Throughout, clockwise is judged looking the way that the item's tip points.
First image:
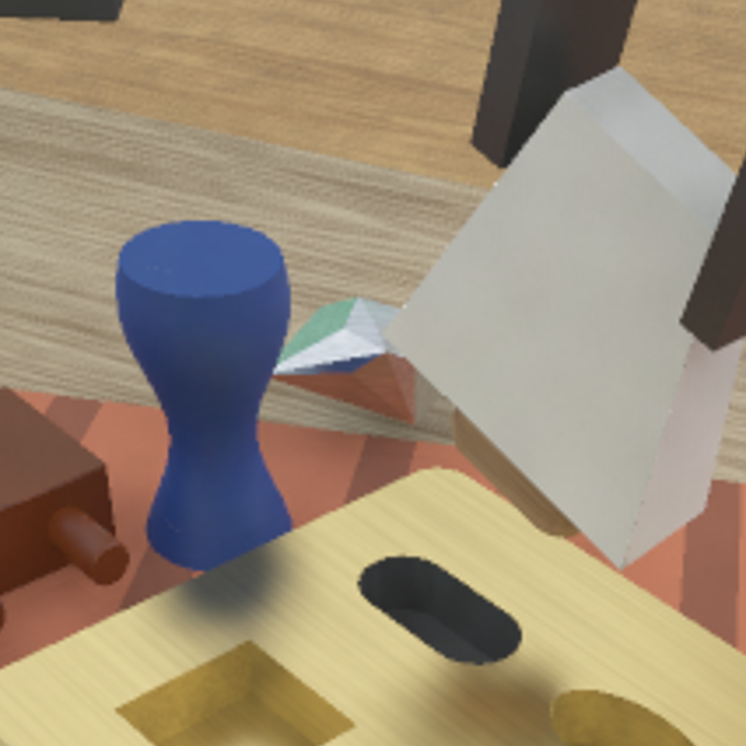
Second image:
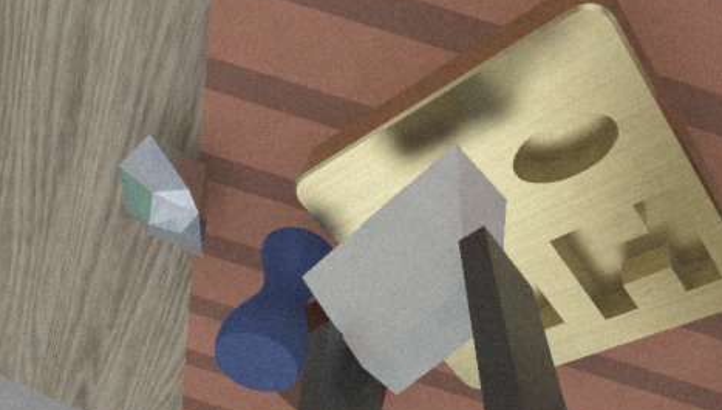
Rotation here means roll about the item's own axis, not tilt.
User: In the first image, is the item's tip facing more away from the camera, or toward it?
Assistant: Away

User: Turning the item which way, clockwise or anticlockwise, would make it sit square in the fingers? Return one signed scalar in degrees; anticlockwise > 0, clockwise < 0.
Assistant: -5
